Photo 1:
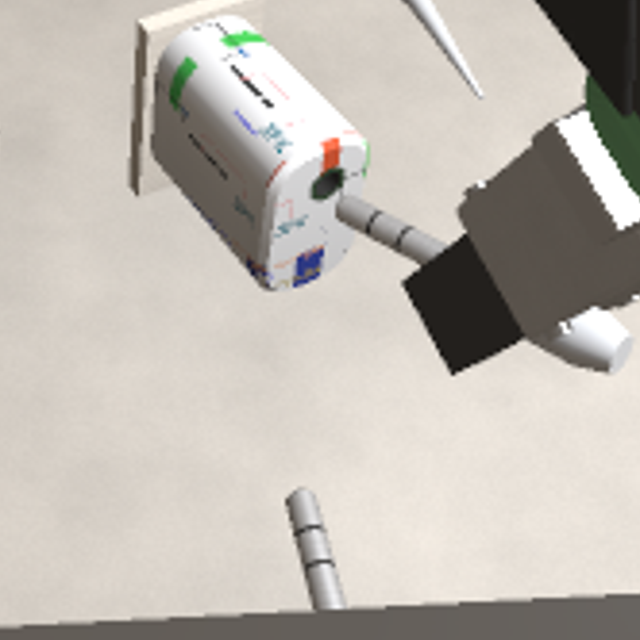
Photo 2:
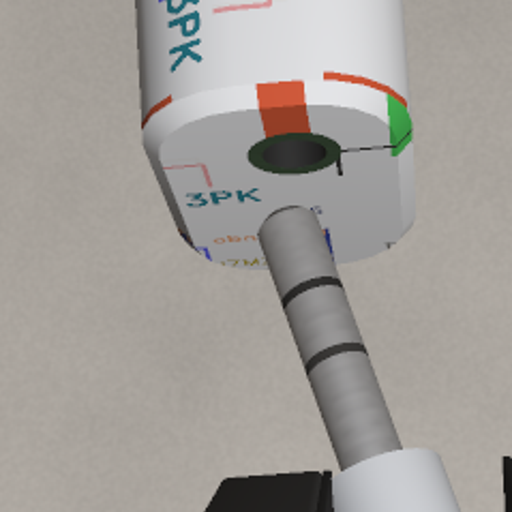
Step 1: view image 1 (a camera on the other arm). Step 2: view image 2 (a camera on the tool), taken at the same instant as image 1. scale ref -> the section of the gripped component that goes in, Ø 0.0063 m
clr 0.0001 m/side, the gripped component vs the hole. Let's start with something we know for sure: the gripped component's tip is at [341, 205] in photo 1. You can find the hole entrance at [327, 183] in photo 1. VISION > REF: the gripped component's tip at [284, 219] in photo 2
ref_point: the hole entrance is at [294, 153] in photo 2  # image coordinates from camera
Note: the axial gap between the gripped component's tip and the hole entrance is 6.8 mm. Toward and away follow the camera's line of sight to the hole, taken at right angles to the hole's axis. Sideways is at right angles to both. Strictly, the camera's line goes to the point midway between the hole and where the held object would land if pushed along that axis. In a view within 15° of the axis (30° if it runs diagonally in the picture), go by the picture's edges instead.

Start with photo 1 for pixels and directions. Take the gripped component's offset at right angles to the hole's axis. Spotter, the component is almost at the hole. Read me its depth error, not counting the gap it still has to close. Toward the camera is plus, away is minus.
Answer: +0.8 mm
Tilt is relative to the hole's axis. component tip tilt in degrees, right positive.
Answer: -17
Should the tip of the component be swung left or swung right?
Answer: It should be swung right.
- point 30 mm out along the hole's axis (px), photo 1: [414, 275]
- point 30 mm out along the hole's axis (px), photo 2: [313, 441]
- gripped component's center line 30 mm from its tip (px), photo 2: [379, 481]
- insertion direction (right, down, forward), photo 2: [-0.07, -0.99, 0.12]
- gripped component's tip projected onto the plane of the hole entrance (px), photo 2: [280, 154]
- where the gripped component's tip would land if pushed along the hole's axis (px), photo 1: [322, 185]
